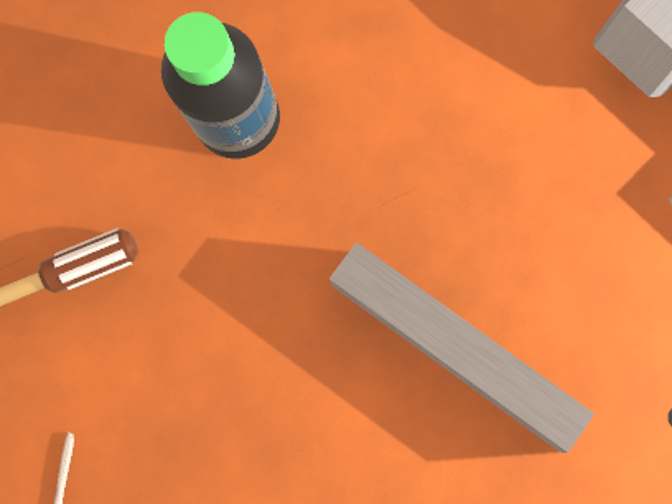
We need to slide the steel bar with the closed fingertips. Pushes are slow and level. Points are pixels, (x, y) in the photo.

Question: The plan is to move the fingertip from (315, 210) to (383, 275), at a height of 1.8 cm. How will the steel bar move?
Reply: It slides along with almost no turn.
